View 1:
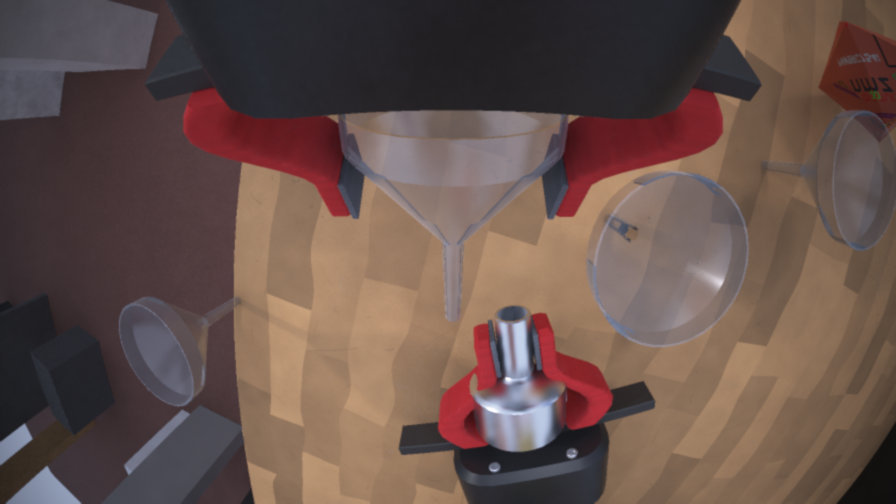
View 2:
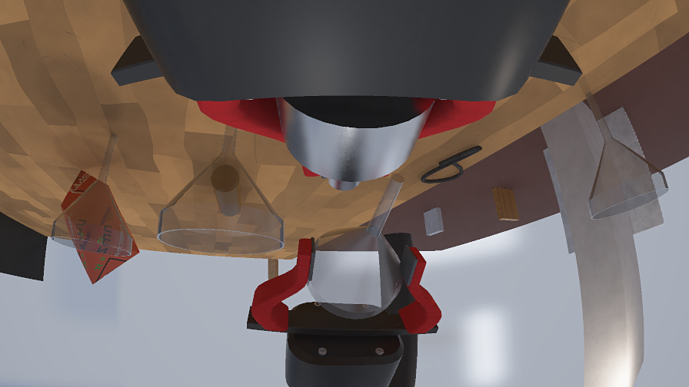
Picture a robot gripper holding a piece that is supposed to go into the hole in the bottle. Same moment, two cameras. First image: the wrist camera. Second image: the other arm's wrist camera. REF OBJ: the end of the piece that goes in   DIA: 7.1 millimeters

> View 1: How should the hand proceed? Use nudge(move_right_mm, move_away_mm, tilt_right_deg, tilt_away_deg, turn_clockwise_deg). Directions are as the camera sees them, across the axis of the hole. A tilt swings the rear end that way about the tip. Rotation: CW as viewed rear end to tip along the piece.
nudge(22.2, -1.2, -8, 19, 0)
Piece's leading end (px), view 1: (452, 316)
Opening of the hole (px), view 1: (512, 313)
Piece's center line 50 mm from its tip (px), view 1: (453, 201)
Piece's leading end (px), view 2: (397, 177)
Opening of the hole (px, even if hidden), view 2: (343, 175)
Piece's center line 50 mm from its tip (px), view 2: (365, 246)
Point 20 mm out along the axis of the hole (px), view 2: (341, 196)
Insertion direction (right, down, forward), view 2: [0.06, -0.43, -0.90]
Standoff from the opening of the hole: 2 mm
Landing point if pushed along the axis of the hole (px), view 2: (398, 175)
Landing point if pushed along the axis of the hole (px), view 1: (453, 320)
